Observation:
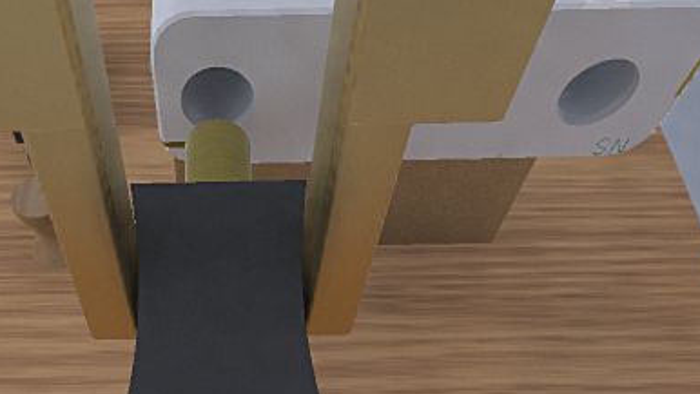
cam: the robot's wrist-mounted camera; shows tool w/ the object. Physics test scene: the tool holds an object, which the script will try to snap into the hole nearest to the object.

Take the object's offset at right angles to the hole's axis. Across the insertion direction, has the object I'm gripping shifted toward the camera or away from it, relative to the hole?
It has shifted away from the camera.
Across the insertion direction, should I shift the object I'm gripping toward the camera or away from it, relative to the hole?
I should shift it toward the camera.
